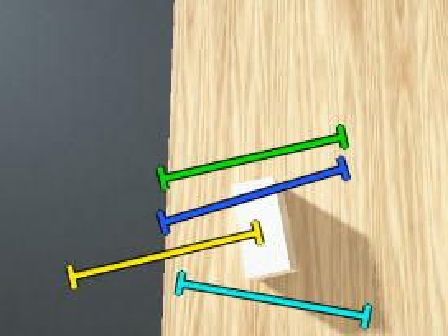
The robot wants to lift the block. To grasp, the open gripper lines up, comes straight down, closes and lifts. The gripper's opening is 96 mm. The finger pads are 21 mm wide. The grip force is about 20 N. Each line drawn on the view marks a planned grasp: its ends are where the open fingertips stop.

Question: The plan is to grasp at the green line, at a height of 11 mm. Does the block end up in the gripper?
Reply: No
